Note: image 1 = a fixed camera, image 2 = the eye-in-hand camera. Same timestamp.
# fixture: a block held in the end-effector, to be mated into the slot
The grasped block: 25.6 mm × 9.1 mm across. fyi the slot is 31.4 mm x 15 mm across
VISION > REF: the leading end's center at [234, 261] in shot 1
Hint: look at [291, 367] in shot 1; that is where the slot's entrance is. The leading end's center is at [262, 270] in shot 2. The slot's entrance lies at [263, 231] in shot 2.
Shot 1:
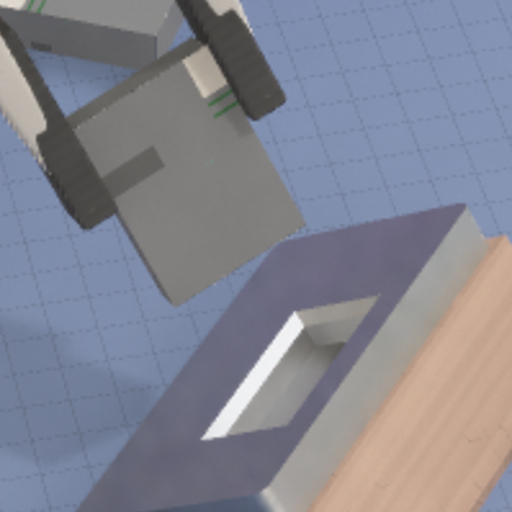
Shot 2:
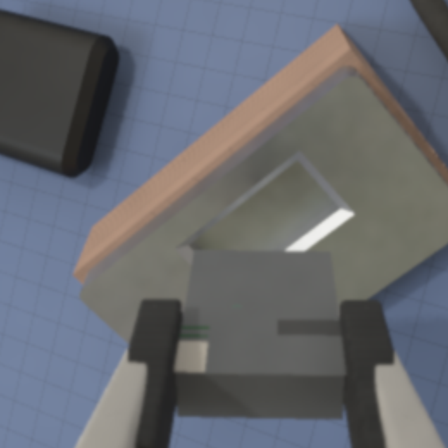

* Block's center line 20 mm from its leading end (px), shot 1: [176, 159]
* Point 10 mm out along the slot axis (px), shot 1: [262, 320]
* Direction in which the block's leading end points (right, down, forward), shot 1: [0.50, 0.77, 0.39]
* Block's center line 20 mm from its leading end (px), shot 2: [260, 336]
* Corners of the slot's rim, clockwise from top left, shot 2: [187, 249], [298, 163], [341, 212], [231, 294]
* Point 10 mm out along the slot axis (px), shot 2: [264, 252]
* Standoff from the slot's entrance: 23.0 mm
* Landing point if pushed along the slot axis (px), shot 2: [260, 218]
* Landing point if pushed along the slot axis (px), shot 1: [300, 370]
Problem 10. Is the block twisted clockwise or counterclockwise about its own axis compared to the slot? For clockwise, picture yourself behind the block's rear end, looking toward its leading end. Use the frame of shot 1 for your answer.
Clockwise
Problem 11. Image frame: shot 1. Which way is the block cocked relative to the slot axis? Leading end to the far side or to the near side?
Near side
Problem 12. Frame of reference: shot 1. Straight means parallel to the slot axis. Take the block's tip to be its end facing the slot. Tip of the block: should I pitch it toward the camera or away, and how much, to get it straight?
Away, 4.5°
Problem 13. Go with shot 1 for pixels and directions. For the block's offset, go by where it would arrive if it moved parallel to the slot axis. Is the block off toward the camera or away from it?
toward
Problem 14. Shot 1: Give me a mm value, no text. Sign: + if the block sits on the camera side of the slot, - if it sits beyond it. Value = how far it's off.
2.9
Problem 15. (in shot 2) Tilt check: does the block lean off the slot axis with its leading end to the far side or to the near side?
Near side
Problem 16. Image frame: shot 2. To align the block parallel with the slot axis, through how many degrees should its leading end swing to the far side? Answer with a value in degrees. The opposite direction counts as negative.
4.2
